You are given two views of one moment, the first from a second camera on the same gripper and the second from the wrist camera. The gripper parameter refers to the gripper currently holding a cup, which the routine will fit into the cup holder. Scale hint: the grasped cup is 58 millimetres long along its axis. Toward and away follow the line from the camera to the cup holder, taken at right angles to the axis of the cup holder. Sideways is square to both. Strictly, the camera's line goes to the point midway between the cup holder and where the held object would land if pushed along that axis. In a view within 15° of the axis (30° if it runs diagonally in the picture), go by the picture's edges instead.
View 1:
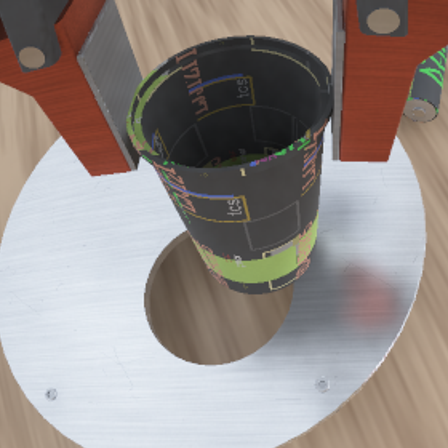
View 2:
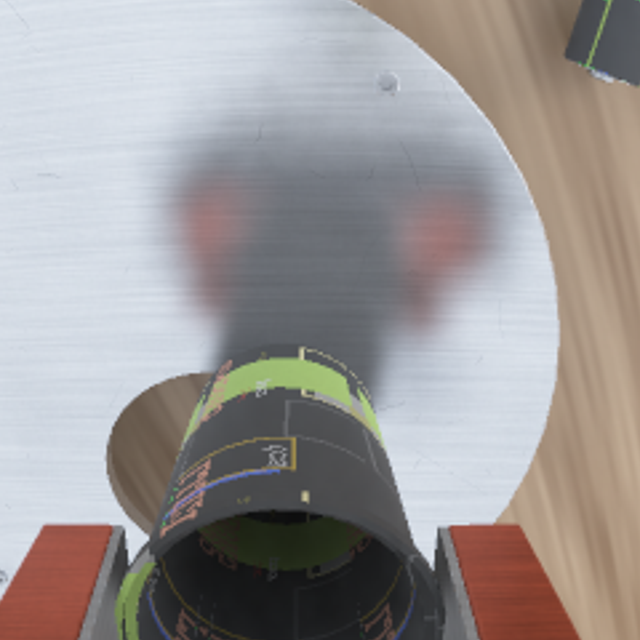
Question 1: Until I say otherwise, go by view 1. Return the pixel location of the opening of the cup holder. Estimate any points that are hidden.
(215, 288)
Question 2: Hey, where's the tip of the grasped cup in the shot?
(259, 243)
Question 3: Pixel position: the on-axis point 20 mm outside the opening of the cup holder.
(195, 262)
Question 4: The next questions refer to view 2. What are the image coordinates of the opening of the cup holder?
(220, 475)
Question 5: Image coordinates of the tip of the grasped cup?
(284, 428)
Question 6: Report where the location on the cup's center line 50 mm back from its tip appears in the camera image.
(280, 601)
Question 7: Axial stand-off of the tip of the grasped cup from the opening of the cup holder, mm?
2.1 mm
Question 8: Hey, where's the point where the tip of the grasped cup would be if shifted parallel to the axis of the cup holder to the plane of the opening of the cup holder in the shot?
(285, 422)
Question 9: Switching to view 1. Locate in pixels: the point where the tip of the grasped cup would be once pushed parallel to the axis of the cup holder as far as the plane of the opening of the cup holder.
(260, 246)
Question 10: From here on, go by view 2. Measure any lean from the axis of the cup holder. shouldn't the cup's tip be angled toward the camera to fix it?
yes
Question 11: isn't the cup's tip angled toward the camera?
no
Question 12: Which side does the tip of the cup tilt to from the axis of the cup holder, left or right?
left
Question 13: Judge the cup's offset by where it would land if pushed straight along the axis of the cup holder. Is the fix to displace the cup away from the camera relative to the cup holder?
Yes
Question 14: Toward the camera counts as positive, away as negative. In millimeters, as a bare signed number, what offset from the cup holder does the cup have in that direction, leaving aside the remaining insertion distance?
14.9
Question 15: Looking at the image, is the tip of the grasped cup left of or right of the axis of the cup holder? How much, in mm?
right, 10.2 mm
